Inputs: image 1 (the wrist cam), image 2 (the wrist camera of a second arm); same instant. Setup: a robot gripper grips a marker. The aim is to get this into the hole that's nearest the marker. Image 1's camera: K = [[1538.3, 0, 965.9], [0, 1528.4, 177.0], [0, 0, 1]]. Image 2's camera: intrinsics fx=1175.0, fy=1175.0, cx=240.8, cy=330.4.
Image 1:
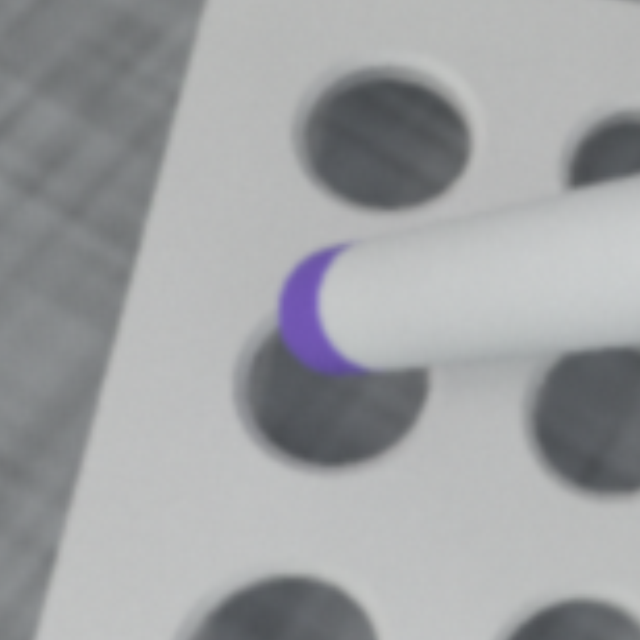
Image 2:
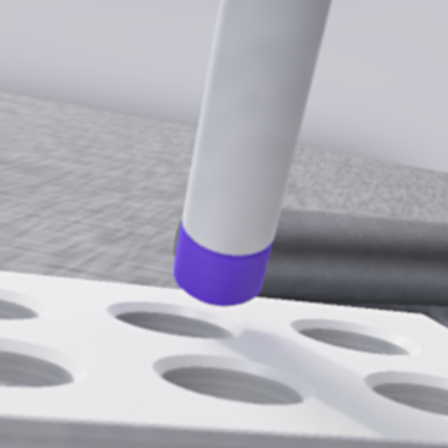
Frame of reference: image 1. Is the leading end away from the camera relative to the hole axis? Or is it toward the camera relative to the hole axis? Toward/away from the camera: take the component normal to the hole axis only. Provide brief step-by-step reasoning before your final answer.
Image 1: leading end at (339, 310), hole at (340, 379)
Image 2: leading end at (217, 280), hole at (176, 319)
Let g be the gap along the axis, d the offset away from image 1's camera, and s the offset to the right in image 1
s ≈ 0.7 mm
In image 1 it looks 8.7 mm out along the axis: 0.25 g + 0.97 d - 0.01 s = 8.7
In image 2 it looks 8.2 mm out along the axis: 0.98 g + 0.12 d - 0.19 s = 8.2
Solving: g = 7.6 mm, d = 7.0 mm
Answer: away

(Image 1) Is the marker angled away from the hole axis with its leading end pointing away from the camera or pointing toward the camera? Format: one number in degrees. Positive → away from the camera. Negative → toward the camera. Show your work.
Leading end at (339, 310)
50 mm back along its center line: (551, 274)
If it were straight, that would be at (326, 165)
The difference has a component of 109.6 px toward the camera
At about 9.14 px/mm, that's 109.6 / 9.14 = 12.0 mm
Its top leans asin(12.0 / 50) = 14° that way, so its leading end points away from the camera
Answer: 14

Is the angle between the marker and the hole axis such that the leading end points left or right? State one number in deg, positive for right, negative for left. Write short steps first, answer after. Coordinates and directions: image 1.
Leading end at (339, 310)
50 mm back along its center line: (551, 274)
If it were straight, that would be at (326, 165)
The difference has a component of 214.5 px right
At about 10.29 px/mm, that's 214.5 / 10.29 = 20.8 mm
Its top leans asin(20.8 / 50) = 25° that way, so its leading end points left
Answer: -25

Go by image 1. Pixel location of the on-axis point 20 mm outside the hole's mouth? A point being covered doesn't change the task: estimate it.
(335, 337)

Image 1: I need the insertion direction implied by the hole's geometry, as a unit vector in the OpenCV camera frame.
[-0.33, 0.37, 0.87]

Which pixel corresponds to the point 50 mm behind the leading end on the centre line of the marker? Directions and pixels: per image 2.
(268, 35)

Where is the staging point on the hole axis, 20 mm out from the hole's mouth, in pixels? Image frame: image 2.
(193, 211)

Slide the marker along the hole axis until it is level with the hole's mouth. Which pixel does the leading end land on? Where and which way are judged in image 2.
(210, 321)

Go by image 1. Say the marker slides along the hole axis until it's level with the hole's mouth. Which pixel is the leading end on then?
(341, 327)
